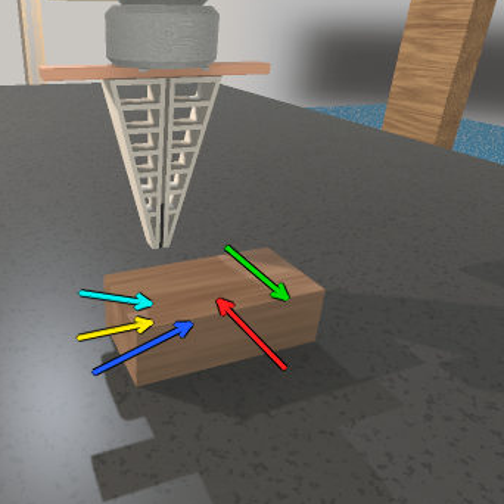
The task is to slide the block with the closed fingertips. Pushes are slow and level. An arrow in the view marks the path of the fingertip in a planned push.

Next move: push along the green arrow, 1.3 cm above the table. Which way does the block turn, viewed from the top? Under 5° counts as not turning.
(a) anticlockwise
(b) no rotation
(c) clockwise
c
